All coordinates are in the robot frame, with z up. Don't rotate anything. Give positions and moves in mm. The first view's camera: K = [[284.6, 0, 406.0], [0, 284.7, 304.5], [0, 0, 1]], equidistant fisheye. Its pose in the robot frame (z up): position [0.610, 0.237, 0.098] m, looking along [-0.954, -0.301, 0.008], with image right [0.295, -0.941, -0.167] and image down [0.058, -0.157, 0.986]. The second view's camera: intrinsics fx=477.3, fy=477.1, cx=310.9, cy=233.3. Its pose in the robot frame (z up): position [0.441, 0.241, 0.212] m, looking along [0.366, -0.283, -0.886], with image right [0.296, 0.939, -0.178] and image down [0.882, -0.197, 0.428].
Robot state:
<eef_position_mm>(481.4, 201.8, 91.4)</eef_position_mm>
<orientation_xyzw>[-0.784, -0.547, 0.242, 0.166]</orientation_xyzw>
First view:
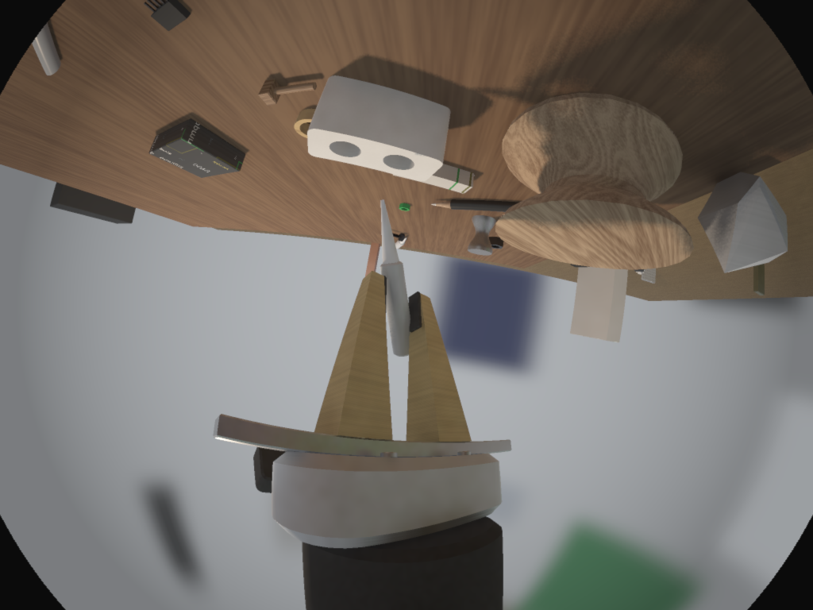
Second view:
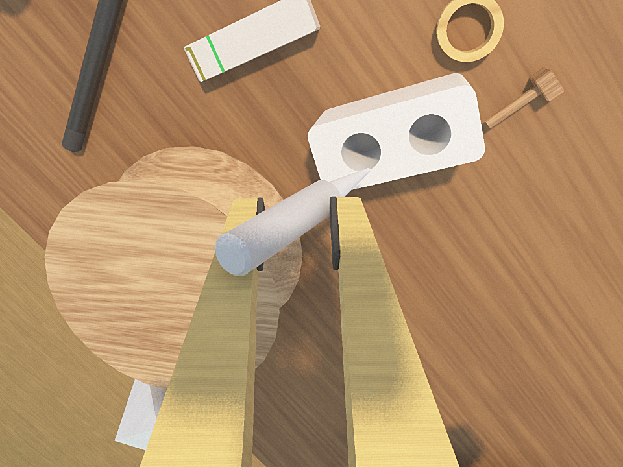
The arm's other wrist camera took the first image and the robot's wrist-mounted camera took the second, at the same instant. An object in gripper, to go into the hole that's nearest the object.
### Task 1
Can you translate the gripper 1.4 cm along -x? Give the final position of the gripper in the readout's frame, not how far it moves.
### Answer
(467.4, 201.8, 91.4)
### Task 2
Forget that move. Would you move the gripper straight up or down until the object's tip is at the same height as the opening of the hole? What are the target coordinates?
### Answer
(481.4, 201.8, 69.9)
